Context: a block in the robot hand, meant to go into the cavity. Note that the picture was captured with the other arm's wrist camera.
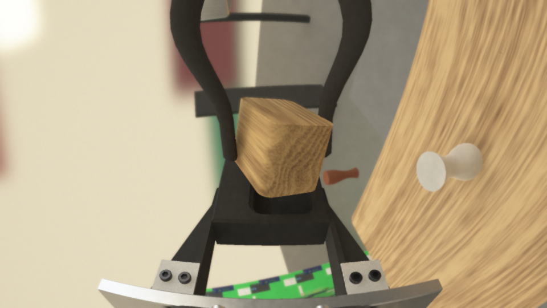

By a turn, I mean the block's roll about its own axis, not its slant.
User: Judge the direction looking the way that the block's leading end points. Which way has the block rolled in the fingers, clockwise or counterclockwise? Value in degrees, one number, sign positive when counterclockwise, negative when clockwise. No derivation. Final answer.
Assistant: 27
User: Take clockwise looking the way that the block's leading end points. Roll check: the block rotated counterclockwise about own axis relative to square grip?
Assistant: Yes
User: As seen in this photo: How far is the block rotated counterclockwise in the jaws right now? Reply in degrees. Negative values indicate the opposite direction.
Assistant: 27
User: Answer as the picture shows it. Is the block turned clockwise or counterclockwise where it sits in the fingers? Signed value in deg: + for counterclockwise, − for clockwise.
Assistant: 27
